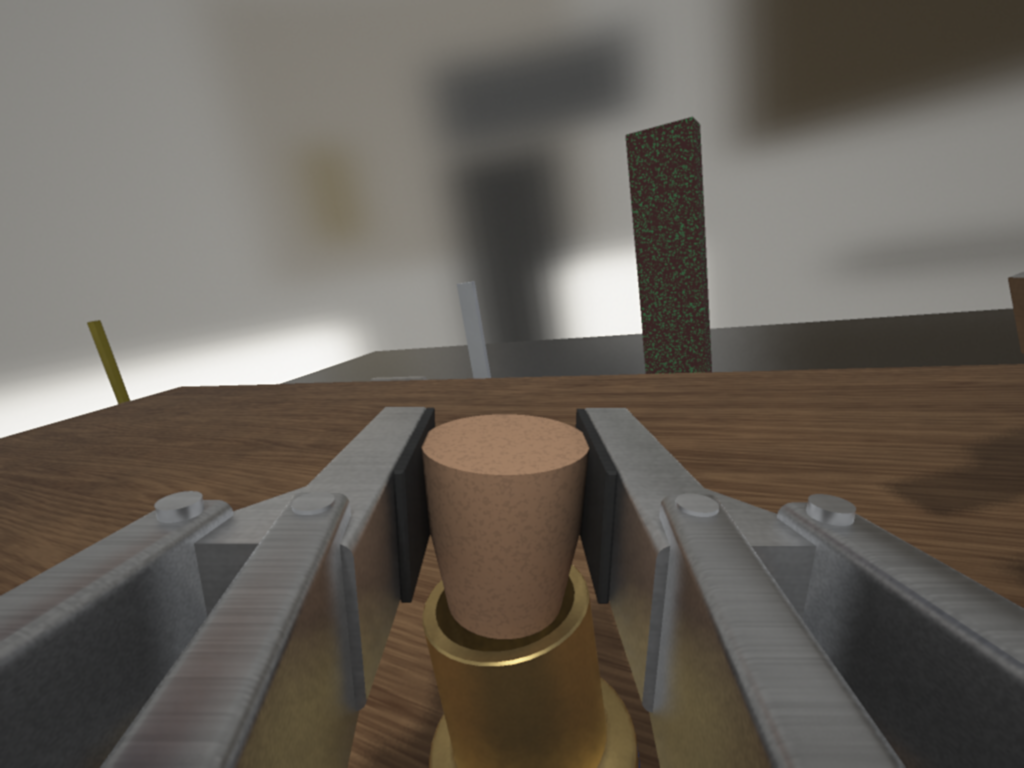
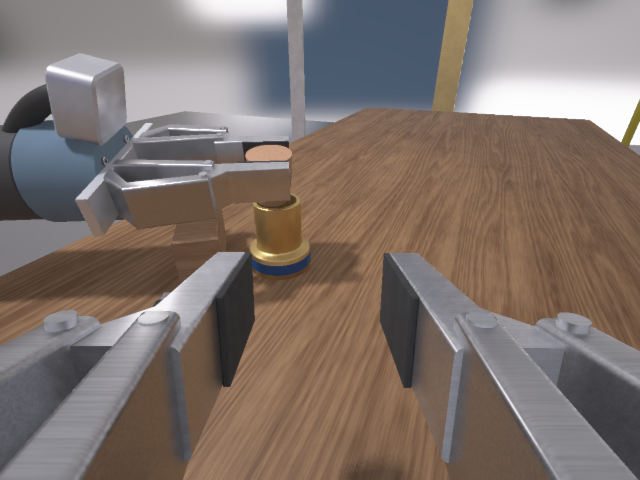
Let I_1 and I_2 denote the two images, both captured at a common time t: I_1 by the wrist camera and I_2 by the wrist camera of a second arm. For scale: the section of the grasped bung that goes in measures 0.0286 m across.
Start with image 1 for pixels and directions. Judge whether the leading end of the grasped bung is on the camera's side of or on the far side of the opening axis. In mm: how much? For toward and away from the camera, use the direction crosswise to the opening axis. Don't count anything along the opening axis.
Camera's side, 2.6 mm

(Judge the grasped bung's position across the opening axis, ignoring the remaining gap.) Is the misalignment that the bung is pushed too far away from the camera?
No

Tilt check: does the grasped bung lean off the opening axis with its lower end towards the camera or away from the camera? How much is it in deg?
Away, 1 deg

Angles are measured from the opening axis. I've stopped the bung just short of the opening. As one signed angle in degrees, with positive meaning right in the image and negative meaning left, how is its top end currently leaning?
9°

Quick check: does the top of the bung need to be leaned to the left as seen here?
Yes.
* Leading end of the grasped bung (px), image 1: x=504, y=597
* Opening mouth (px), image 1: x=504, y=597
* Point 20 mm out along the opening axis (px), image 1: x=488, y=510
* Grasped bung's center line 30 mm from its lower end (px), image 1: x=505, y=457
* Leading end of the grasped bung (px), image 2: x=272, y=198
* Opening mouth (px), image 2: x=276, y=200
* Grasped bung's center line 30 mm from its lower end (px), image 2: x=269, y=159
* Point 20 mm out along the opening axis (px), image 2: x=274, y=173
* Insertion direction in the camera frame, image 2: [0.01, 0.87, 0.49]
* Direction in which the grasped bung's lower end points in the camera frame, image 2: [-0.01, 0.78, 0.63]
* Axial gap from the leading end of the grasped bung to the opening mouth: 2.0 mm
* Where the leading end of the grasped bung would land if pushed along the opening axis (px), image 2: x=273, y=200
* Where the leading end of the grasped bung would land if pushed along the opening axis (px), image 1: x=506, y=605

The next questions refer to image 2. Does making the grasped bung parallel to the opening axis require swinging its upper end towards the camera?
No

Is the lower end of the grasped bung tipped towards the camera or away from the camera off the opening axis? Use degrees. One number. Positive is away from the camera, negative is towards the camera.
+9
